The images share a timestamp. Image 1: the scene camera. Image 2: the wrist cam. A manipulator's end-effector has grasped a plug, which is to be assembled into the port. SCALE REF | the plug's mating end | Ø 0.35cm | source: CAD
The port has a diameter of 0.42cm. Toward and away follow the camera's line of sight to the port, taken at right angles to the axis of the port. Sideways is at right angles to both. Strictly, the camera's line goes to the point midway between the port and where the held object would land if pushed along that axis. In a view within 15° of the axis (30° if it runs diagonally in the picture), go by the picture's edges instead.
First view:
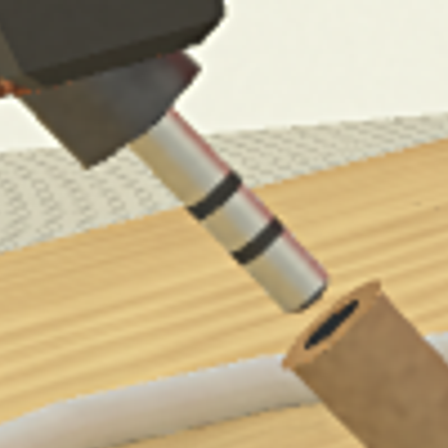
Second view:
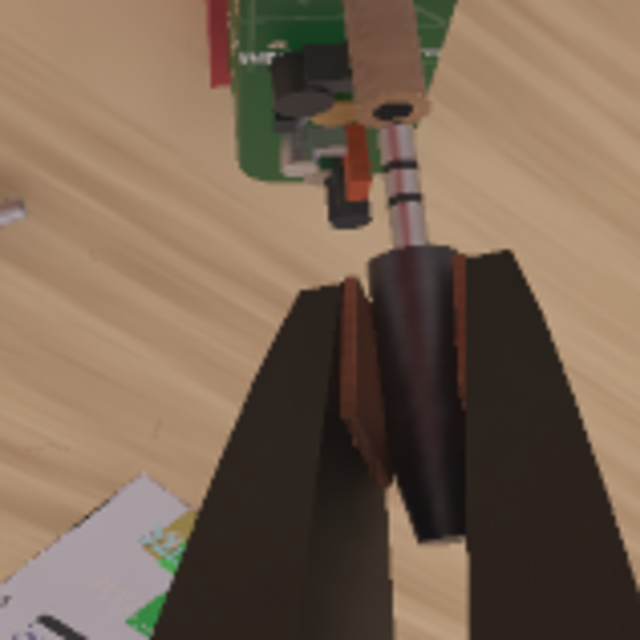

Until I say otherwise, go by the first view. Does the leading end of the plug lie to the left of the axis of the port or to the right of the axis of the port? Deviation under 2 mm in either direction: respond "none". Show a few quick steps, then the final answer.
Leading end at (312, 299), port at (331, 325)
Gap along the axis ≈ 1.8 mm
Pushed straight in, it lands at (334, 322)
Its miss has a component of 3.9 px to the right
Scale that way ≈ 16.93 px/mm
Offset = 3.9 / 16.93 = 0.2 mm
Answer: none
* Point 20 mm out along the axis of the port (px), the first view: (87, 63)
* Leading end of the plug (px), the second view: (394, 126)
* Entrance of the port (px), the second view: (393, 110)
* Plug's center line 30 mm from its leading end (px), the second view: (435, 427)
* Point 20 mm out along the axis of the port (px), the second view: (420, 303)
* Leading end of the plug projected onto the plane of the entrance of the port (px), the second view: (392, 110)
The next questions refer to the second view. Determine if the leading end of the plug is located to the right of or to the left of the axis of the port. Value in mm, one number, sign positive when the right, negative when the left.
-0.1
